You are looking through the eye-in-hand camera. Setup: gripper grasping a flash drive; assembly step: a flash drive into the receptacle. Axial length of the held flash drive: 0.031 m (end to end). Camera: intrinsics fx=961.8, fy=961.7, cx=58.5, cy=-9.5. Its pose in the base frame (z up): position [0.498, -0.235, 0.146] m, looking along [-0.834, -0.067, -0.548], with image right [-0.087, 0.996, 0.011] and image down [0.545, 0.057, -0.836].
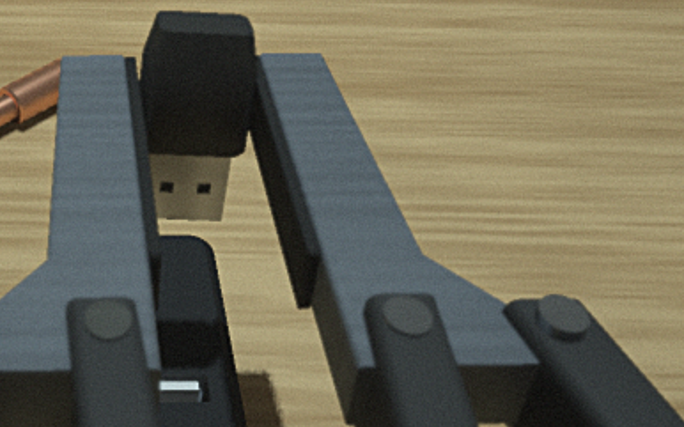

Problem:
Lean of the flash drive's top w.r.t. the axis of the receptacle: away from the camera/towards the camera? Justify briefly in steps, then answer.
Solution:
Tip at [178, 211]
30 mm back along its center line: [204, 26]
If it were straight, that would be at [197, 46]
The difference has a component of 22.5 px away from the camera
At about 4.41 px/mm, that's 22.5 / 4.41 = 5.1 mm
Its top leans asin(5.1 / 30) = 10° that way, so its tip points towards the camera
Answer: away

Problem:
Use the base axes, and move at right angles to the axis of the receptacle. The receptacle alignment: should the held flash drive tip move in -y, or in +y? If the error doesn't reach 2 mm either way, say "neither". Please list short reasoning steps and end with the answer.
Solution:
Move right ≈ 1.6 mm, along [0.11, 0.99, 0.00]
Move away from the camera ≈ -8.6 mm, along [-0.99, 0.11, 0.00]
y: 1.6 × 0.99 + -8.6 × 0.11 = 0.6 mm
Answer: neither

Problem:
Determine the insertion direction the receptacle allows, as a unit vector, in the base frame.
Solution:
[0.00, 0.00, -1.00]

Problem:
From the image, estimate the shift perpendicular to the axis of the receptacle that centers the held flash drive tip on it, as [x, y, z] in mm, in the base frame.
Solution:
[8.7, 0.7, 0.0]

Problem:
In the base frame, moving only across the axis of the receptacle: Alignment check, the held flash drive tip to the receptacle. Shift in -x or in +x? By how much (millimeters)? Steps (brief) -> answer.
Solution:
Move right ≈ 1.6 mm, along [0.11, 0.99, 0.00]
Move away from the camera ≈ -8.6 mm, along [-0.99, 0.11, 0.00]
x: 1.6 × 0.11 + -8.6 × -0.99 = 8.7 mm
Answer: 8.7 mm +x

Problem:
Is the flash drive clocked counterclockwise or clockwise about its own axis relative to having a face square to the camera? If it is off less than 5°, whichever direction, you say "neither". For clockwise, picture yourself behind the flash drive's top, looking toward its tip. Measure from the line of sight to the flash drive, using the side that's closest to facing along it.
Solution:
counterclockwise

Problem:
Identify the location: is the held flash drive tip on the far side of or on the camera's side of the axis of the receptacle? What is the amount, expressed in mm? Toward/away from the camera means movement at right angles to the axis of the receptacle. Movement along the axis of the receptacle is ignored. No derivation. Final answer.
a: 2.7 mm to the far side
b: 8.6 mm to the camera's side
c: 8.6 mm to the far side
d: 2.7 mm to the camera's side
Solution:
c

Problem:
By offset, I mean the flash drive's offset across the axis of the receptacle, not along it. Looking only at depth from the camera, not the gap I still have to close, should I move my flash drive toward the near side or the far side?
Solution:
Toward the near side.

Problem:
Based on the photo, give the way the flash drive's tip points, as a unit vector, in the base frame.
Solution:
[0.17, -0.04, -0.99]
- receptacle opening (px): [168, 388]
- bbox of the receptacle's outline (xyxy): [127, 374, 210, 402]
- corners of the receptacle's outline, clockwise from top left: [127, 374], [206, 374], [210, 402], [130, 402]
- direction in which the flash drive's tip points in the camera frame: [-0.06, 0.91, 0.40]
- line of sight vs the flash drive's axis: 54°
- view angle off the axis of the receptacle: 35°

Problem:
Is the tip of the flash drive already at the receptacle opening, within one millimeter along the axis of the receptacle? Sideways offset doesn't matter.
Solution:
no
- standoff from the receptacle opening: 29.6 mm
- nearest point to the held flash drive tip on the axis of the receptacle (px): [184, 257]
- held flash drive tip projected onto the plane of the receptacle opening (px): [164, 340]
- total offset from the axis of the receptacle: 8.7 mm
